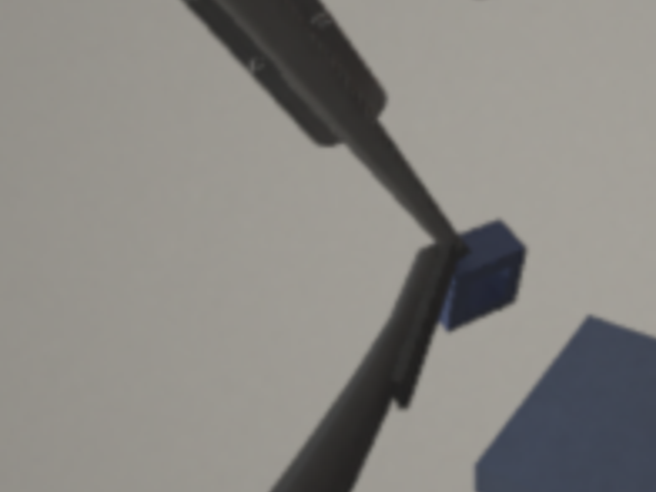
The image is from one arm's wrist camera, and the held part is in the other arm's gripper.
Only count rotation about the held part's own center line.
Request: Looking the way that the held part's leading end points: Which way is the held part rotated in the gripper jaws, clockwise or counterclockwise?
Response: counterclockwise
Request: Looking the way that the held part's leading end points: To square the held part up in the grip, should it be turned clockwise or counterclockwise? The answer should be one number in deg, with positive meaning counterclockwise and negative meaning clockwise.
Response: -30
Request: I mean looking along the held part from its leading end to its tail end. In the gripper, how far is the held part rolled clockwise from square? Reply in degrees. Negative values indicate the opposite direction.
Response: 30
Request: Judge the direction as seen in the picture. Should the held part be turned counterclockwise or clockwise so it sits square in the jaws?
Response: counterclockwise
